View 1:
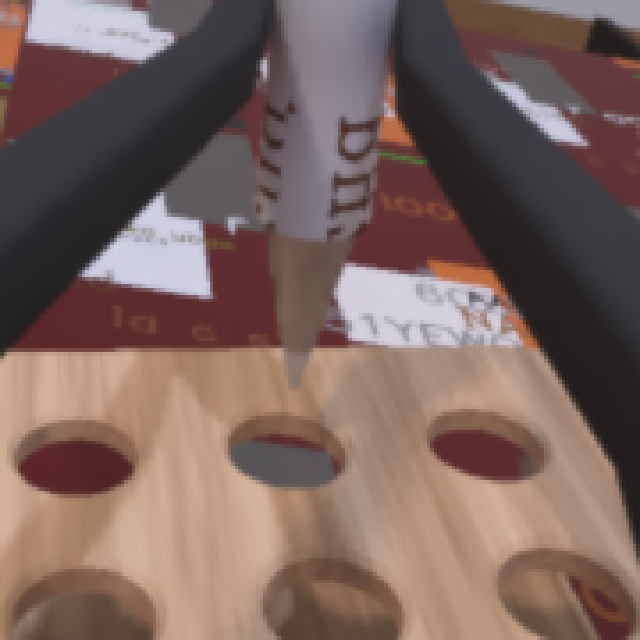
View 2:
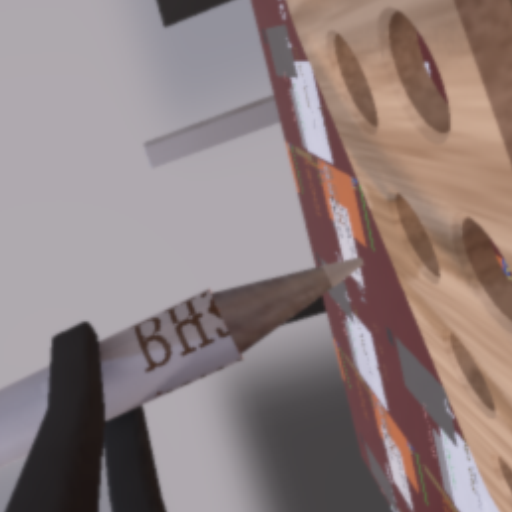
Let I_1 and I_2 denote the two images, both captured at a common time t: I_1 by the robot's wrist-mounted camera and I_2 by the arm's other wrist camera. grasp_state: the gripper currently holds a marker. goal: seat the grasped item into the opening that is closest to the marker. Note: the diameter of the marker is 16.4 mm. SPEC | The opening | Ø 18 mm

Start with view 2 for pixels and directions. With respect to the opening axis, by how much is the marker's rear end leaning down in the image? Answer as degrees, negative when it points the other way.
0
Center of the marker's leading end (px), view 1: (293, 386)
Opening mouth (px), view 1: (287, 444)
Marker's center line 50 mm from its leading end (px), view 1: (327, 70)
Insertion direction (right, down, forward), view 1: [-0.07, 0.95, 0.30]
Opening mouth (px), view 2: (412, 237)
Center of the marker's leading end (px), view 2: (361, 260)
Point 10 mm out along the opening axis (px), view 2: (361, 261)
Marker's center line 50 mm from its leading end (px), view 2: (132, 367)
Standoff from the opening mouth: 10 mm
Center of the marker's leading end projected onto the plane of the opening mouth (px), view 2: (412, 237)
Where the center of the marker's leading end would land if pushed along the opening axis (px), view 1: (287, 443)
